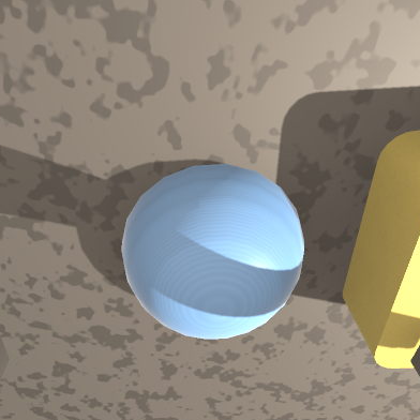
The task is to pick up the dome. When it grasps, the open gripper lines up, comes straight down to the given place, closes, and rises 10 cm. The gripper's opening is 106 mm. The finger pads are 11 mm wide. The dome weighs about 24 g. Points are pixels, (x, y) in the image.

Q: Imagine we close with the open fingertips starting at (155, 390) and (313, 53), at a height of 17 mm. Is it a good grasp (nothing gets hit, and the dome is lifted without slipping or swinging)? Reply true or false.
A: false
